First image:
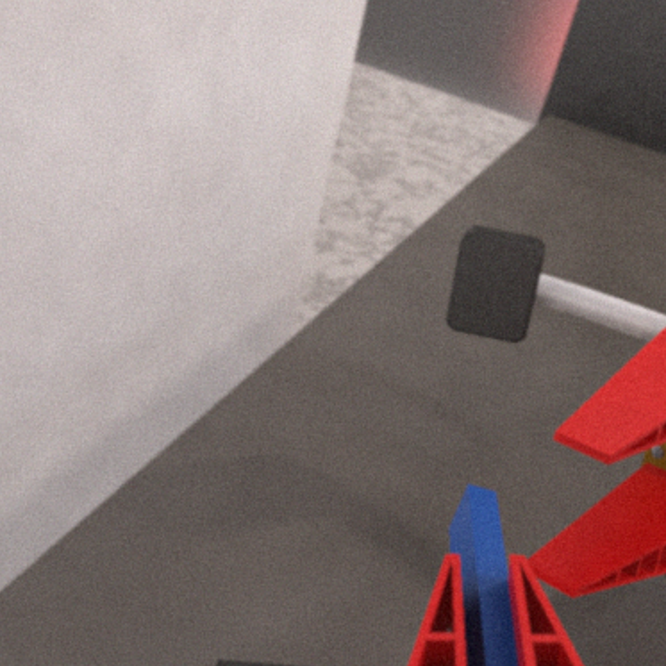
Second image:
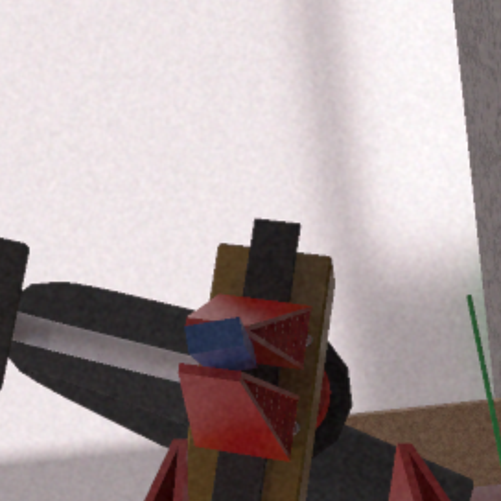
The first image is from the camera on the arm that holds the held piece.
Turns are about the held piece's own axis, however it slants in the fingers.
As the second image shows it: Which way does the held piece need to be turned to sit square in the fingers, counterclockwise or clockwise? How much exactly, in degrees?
Clockwise, 18°
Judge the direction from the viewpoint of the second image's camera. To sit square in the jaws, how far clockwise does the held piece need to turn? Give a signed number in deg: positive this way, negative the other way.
18
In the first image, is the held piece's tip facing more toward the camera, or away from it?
Away
